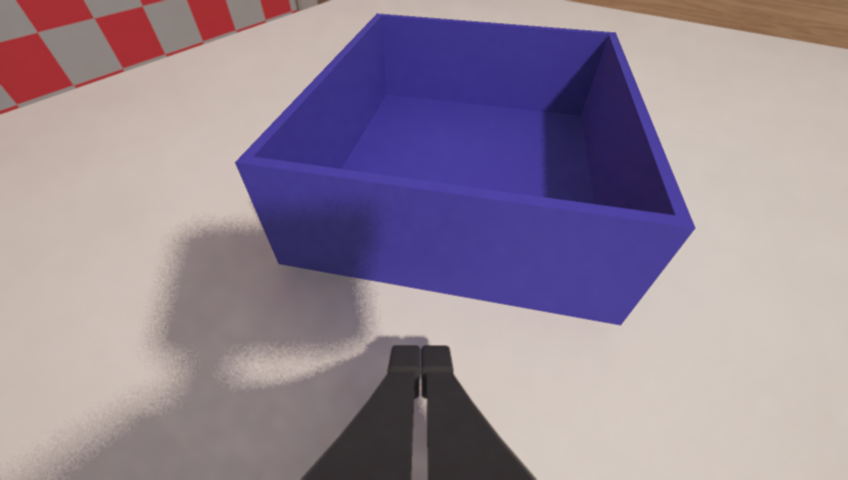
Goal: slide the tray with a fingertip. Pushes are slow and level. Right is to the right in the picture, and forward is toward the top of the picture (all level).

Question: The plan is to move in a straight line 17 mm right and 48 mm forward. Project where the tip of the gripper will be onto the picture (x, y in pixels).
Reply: (465, 241)

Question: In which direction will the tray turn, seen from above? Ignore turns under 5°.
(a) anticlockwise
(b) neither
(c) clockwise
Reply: b
